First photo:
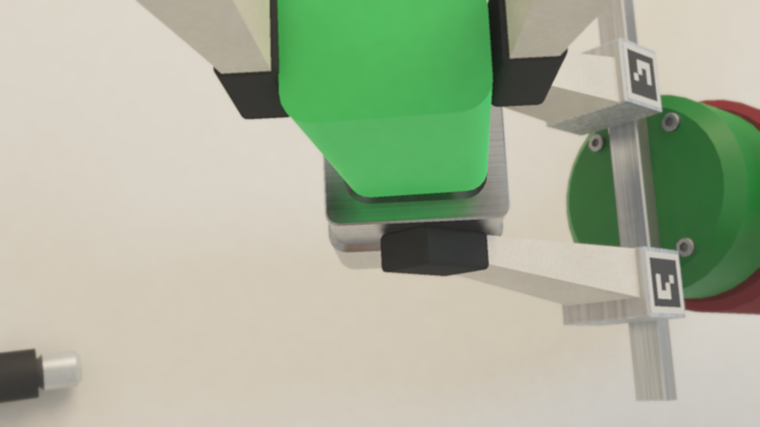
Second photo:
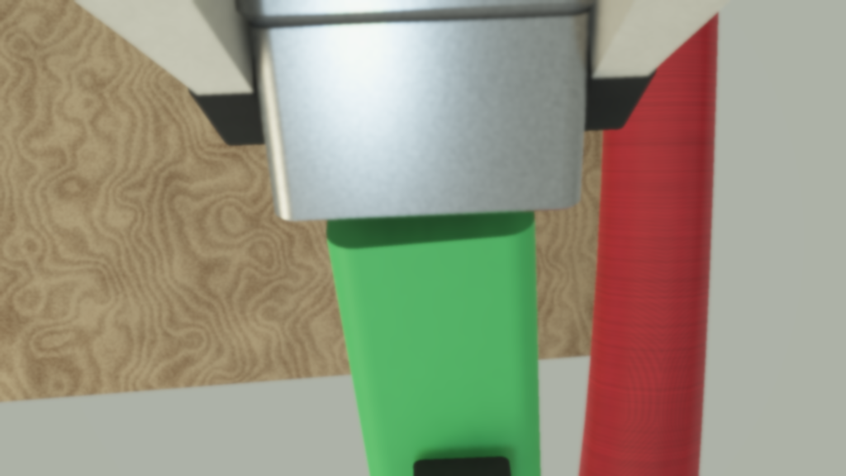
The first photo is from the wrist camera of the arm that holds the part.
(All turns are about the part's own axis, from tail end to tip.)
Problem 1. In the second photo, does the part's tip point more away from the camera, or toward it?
toward
